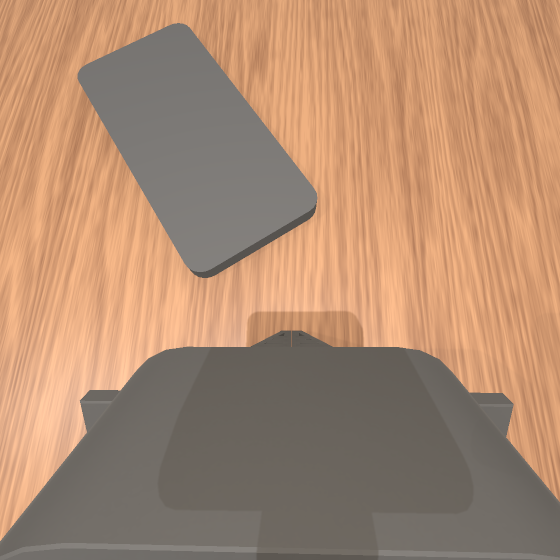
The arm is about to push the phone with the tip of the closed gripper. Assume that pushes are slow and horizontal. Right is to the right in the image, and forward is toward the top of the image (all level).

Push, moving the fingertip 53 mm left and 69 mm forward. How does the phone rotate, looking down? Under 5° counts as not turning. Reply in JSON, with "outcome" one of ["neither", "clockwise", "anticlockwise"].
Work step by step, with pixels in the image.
The push goes from (291, 337) to (186, 202).
In the image, it goes mostly up.
The center of mass is at (190, 136).
The push's line passes left of the center of mass.
Pushing up, left of the center of mass, turns it clockwise.
Answer: {"outcome": "clockwise"}
